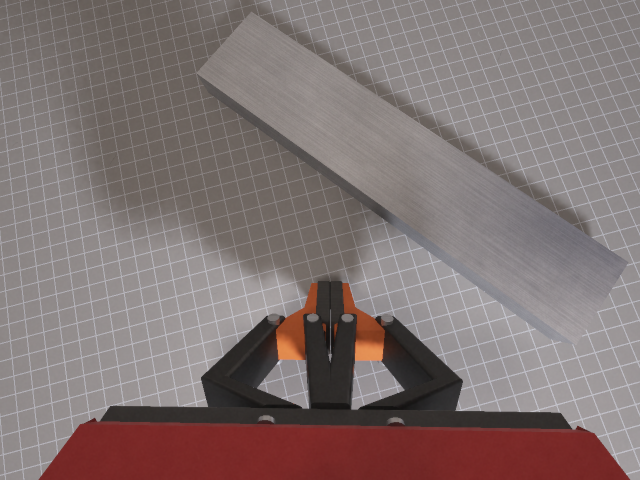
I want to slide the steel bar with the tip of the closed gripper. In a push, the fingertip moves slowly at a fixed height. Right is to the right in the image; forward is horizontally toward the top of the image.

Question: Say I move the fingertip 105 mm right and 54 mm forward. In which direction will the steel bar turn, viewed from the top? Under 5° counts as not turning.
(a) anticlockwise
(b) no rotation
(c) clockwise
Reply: a
